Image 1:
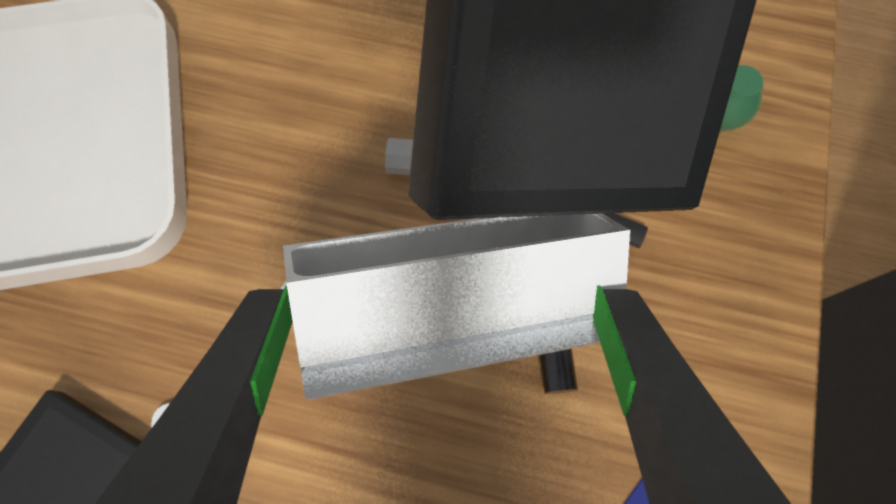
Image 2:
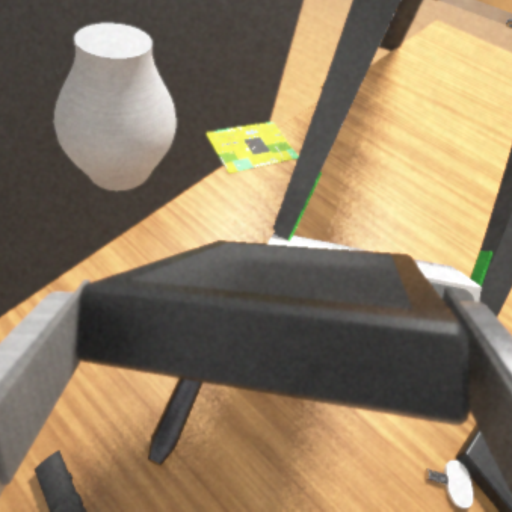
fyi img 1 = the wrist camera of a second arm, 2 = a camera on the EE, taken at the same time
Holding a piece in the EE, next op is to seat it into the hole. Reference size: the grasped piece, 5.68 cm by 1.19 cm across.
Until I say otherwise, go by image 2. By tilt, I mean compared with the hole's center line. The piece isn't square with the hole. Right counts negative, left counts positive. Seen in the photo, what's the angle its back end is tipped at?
7°
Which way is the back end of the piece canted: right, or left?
It's canted left.
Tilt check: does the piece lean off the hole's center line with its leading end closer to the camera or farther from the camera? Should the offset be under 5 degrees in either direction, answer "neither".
Farther
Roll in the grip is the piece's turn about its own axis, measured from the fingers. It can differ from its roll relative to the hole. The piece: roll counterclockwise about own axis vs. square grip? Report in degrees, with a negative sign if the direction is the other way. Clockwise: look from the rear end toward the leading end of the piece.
-1
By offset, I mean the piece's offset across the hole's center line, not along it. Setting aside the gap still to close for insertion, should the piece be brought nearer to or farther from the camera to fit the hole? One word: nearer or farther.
farther
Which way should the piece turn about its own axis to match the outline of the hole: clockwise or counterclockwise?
Clockwise
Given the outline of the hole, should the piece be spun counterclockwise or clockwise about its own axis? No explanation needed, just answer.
Clockwise
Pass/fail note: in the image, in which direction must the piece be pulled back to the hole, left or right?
Right
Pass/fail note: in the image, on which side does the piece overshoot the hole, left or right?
Left
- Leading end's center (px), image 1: (561, 205)
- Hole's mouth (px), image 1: (455, 237)
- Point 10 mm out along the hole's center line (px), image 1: (452, 186)
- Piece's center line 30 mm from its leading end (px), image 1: (595, 31)
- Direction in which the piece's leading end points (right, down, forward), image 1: [-0.11, 0.92, 0.38]
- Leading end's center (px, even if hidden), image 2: (307, 267)
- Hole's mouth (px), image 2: (366, 296)
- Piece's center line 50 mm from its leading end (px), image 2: (260, 329)
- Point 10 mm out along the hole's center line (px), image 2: (372, 309)
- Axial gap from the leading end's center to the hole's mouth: 5.8 mm
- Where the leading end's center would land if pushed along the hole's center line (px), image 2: (307, 262)
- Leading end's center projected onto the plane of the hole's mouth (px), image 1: (561, 235)
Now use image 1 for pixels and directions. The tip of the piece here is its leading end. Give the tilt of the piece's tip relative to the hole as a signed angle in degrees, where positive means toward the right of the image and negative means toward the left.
-9°
